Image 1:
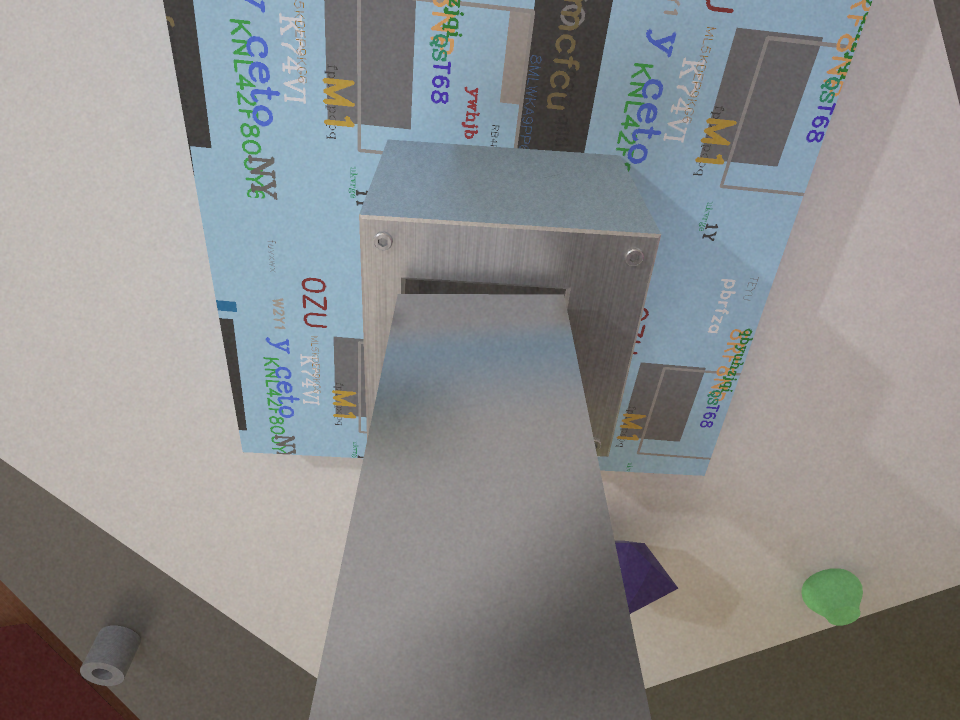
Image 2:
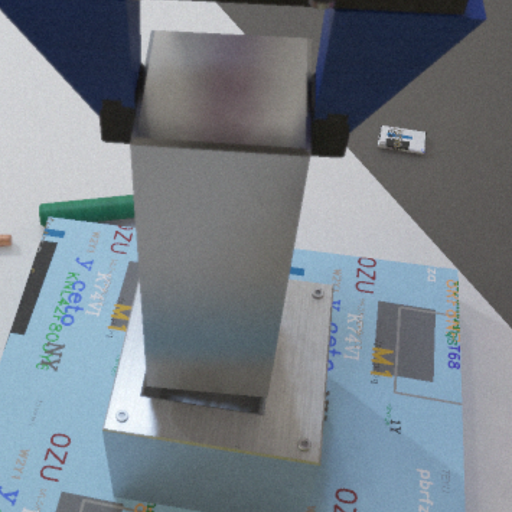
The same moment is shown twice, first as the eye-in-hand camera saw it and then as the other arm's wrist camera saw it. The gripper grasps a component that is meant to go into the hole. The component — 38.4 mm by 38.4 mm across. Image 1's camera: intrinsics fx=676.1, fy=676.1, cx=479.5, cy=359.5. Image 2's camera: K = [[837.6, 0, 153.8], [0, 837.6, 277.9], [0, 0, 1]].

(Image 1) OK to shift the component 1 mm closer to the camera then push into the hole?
Not yet. That move goes the wrong way. Twist the component 4 degrees clockwise, as seen from its rear end. Shift the component 1 mm farther from the camera. Then push it straight in.
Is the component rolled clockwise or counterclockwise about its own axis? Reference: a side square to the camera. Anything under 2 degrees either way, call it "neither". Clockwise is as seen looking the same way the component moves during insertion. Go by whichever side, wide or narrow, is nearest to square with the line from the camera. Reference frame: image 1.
neither
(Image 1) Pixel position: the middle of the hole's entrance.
(480, 352)
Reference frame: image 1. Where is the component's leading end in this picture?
(480, 359)
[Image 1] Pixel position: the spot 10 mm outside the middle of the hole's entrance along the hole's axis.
(480, 375)
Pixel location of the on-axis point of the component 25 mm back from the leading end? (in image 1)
(480, 424)
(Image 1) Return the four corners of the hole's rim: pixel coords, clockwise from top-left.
(404, 280), (566, 290), (546, 415), (404, 407)
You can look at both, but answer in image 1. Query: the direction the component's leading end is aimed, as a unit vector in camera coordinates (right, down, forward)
[0.00, -0.57, 0.82]
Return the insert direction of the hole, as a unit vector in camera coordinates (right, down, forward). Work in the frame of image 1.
[0.00, -0.57, 0.82]
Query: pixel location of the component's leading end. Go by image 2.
(211, 342)
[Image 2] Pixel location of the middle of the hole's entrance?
(210, 352)
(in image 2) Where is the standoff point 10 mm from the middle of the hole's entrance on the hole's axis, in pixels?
(211, 336)
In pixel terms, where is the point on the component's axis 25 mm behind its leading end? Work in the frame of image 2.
(213, 300)
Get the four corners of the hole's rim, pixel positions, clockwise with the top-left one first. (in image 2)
(163, 297), (274, 312), (261, 412), (142, 394)
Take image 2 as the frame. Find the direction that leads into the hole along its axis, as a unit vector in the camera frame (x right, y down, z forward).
[0.03, 0.58, 0.81]
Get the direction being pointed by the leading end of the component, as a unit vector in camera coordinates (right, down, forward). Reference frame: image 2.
[0.03, 0.58, 0.81]
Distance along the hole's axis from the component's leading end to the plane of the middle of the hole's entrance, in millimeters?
5 mm
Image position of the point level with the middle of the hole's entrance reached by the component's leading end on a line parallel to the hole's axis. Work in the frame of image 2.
(210, 349)
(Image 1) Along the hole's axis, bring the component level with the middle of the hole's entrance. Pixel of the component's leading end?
(480, 349)
